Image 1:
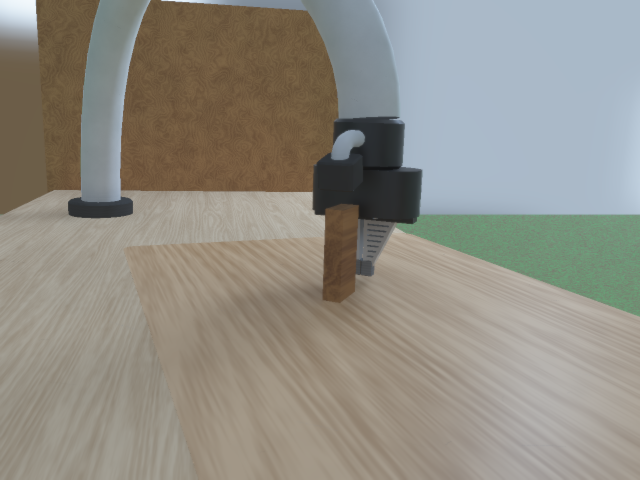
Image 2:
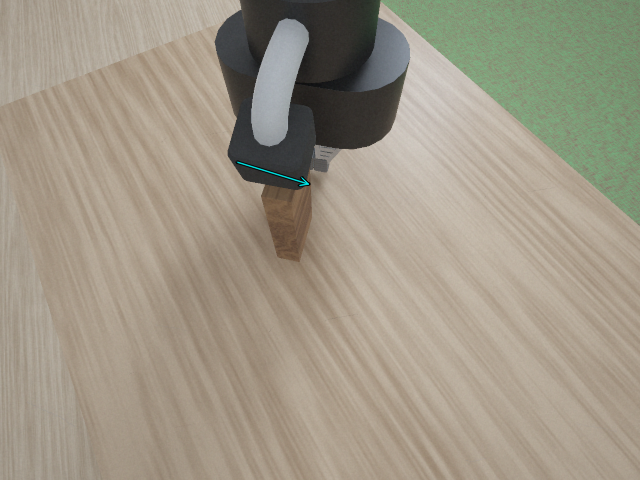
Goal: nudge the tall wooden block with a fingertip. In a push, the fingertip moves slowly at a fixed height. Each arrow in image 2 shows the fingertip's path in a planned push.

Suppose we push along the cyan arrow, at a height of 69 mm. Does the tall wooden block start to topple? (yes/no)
yes
